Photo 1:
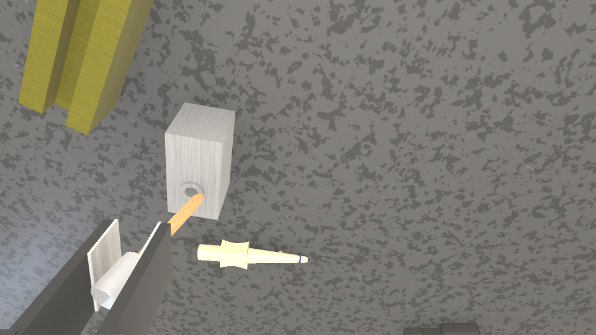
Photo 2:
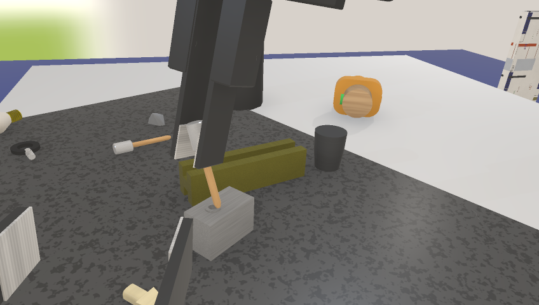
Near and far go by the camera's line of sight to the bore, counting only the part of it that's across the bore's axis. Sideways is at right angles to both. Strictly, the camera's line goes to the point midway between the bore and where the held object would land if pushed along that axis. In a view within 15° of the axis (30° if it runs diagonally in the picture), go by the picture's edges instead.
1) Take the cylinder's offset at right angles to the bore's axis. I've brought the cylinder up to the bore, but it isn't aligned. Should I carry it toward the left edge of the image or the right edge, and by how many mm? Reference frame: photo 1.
The left edge, 4 mm
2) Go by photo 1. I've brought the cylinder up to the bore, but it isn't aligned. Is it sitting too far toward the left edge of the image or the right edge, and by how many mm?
The right edge, 4 mm
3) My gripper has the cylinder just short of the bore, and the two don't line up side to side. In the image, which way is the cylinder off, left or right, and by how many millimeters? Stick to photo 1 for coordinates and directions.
Right, 4 mm
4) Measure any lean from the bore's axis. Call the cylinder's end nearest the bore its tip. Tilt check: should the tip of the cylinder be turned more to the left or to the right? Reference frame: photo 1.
left
